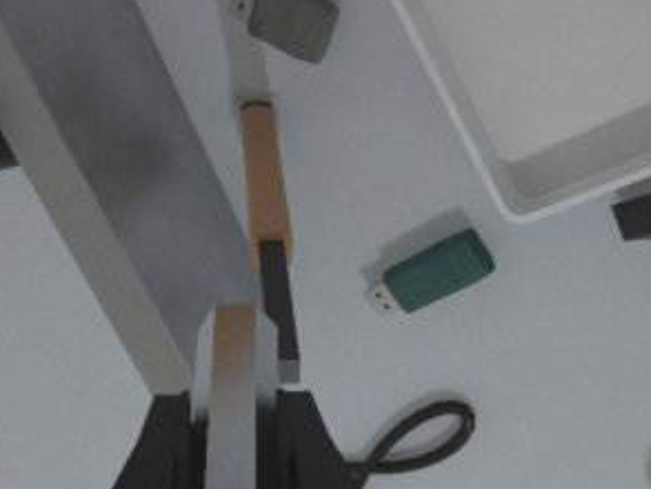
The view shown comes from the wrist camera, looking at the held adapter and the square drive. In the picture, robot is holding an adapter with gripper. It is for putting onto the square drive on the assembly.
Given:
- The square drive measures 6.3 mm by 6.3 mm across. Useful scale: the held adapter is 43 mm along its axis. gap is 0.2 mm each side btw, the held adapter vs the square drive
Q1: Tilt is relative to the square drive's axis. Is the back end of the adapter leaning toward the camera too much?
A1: No
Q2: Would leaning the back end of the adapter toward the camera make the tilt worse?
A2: No
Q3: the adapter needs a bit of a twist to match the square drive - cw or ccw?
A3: ccw
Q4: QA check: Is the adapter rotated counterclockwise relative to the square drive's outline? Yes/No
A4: No
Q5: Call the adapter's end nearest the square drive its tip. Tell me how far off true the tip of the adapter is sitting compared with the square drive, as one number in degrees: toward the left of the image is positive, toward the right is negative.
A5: -3°
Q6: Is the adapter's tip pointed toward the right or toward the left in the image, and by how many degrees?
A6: Toward the right, 3°
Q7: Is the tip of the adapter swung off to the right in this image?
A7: Yes.
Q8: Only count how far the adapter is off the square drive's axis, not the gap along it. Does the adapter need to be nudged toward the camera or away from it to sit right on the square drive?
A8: Away from it
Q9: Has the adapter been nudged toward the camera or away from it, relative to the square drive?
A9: Toward it
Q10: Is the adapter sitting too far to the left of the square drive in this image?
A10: Yes
